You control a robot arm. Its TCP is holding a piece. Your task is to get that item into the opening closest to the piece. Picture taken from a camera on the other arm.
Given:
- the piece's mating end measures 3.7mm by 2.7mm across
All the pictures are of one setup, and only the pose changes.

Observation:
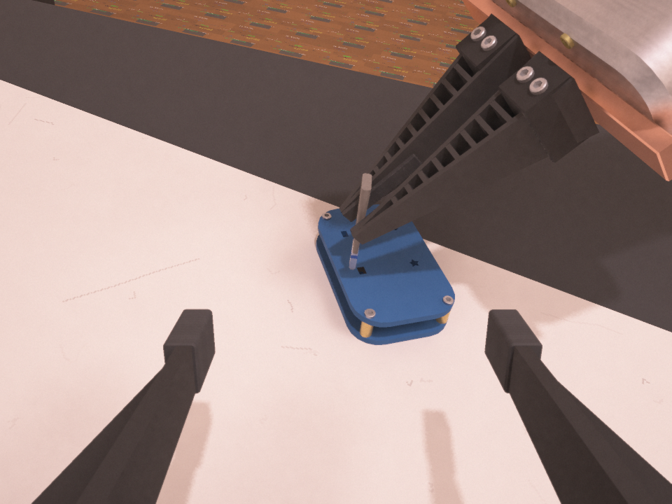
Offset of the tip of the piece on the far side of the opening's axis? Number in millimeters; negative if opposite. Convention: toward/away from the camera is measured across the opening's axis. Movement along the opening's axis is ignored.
-2.1
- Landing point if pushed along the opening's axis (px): (351, 272)

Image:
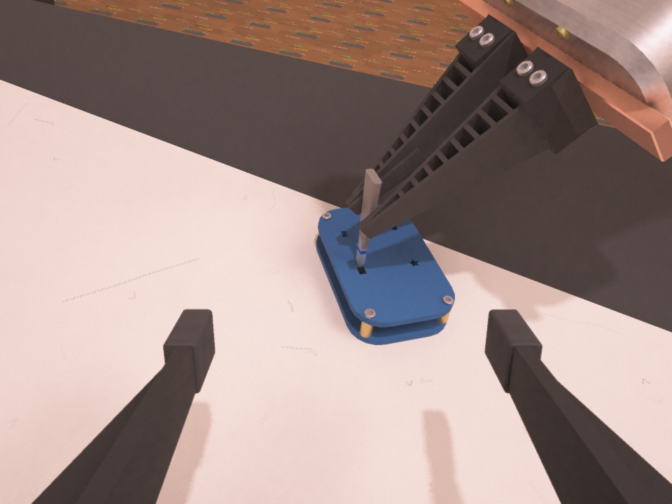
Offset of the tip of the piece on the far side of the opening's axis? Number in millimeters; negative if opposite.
3.2
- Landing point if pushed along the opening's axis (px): (359, 264)

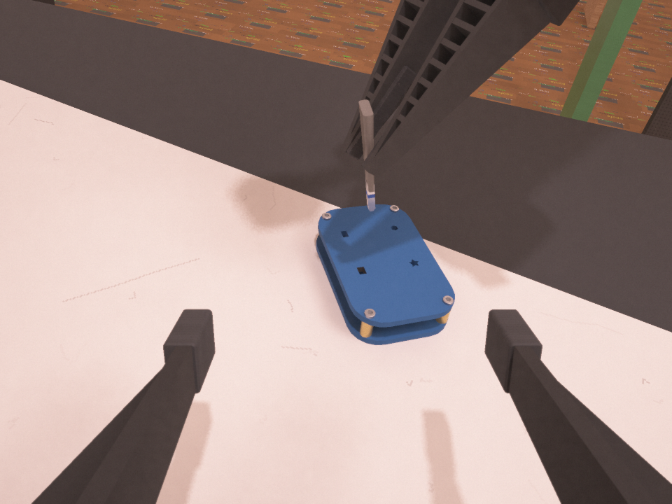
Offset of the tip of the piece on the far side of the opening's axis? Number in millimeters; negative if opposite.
1.3
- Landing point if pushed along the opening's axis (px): (360, 268)

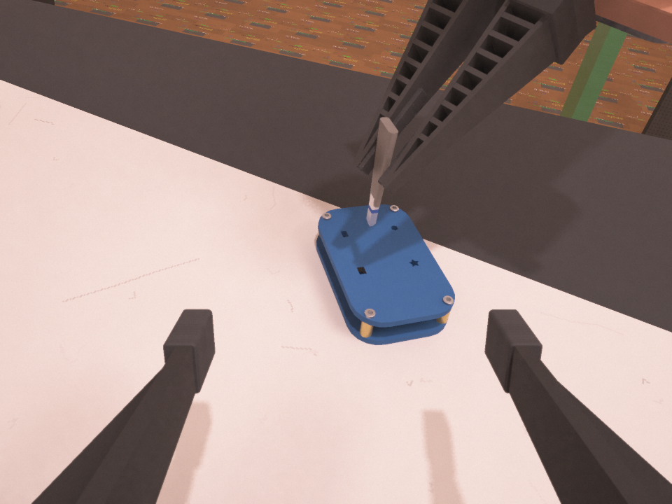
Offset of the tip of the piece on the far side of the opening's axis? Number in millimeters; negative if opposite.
0.0
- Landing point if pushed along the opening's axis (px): (361, 270)

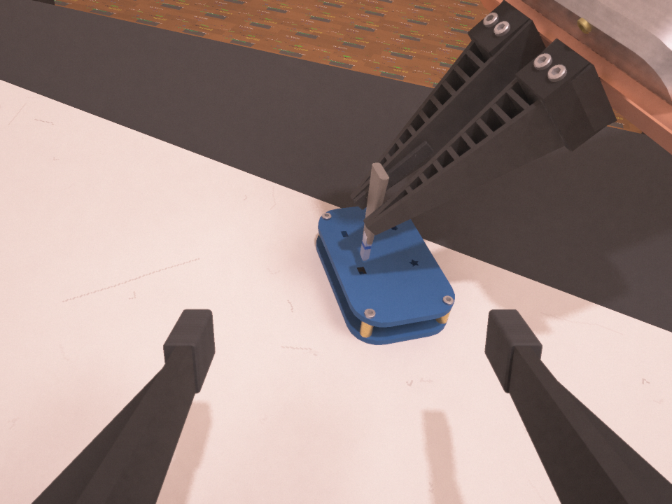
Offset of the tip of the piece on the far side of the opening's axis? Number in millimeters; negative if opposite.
0.0
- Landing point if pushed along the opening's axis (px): (361, 270)

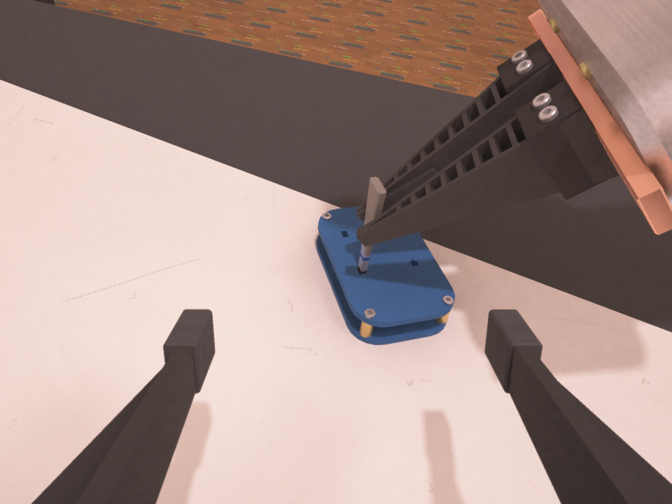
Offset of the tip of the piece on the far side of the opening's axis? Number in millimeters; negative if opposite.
0.1
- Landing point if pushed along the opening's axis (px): (362, 270)
